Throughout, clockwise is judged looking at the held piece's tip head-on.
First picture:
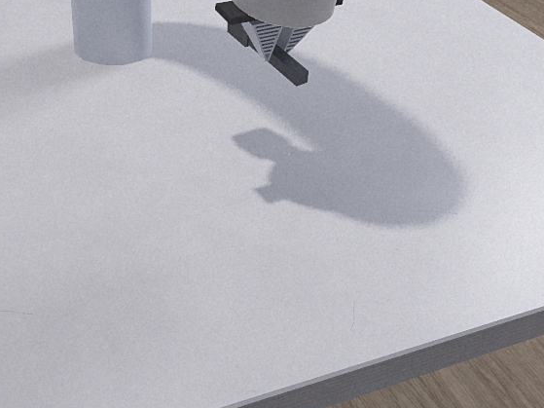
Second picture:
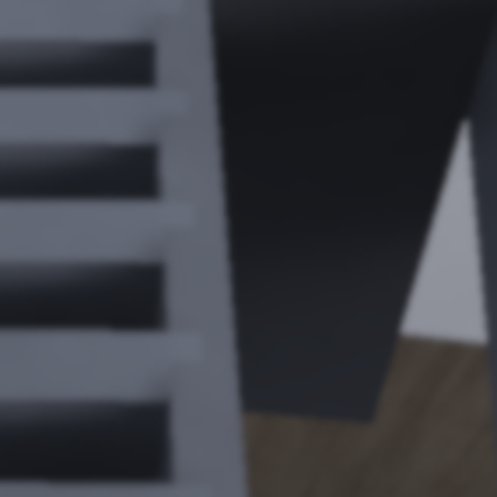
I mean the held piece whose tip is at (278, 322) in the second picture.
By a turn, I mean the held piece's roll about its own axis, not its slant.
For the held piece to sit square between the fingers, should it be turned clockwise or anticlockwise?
clockwise
